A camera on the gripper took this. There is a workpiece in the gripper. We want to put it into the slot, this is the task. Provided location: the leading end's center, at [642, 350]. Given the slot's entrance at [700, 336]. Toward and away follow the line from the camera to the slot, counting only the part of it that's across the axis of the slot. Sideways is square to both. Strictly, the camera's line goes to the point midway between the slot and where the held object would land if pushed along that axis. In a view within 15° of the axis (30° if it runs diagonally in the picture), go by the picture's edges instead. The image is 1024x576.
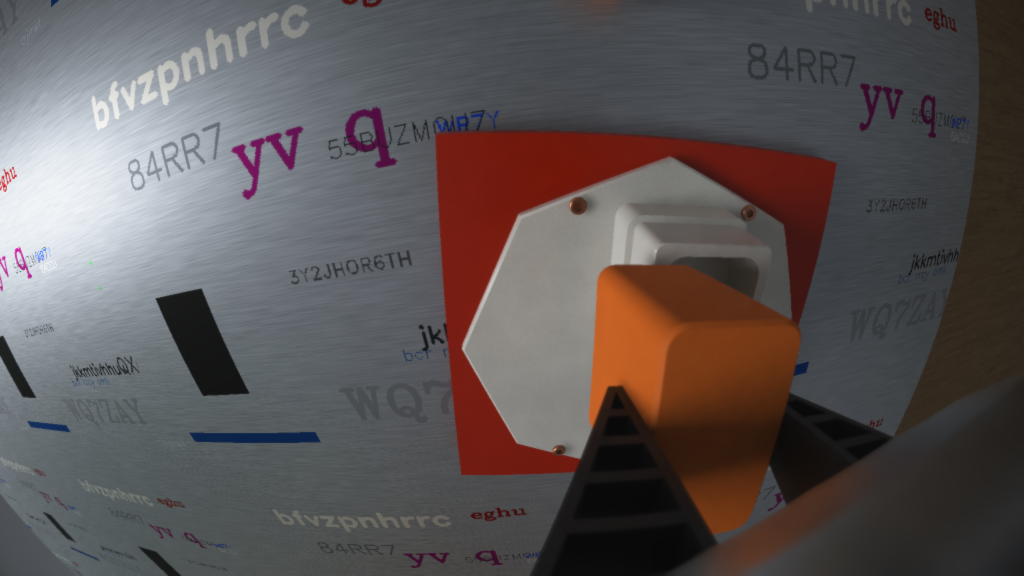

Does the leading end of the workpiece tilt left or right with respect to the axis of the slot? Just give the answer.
left

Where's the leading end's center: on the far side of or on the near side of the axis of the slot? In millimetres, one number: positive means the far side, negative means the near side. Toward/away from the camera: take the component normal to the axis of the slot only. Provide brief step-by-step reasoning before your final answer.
Leading end at [642, 350], slot at [700, 336]
Gap along the axis ≈ 5.9 mm
Pushed straight in, it lands at [635, 337]
Its miss has a component of 35.0 px to the near side
Scale that way ≈ 2.93 px/mm
Offset = 35.0 / 2.93 = 11.9 mm
Answer: -11.9

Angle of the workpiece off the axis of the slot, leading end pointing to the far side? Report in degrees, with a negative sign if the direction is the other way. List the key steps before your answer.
If it were straight, the workpiece would be seen about 38° from end-on
It's seen about 29° from end-on
Its rear end leans 38 - 29 = 9° to the near side, so its leading end points to the far side
Answer: 9

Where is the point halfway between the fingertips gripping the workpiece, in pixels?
[684, 392]

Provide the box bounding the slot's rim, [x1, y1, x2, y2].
[639, 256, 762, 406]

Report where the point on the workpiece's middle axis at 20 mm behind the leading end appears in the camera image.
[670, 386]

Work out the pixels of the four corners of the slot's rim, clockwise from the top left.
[666, 256], [762, 258], [723, 398], [639, 406]

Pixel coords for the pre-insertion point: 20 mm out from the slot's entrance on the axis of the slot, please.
[732, 381]

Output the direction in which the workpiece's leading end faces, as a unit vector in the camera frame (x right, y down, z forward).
[-0.02, -0.26, 0.97]

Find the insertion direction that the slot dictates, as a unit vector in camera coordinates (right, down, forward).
[-0.03, -0.44, 0.90]

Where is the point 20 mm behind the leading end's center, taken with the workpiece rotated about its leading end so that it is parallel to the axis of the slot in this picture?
[667, 402]
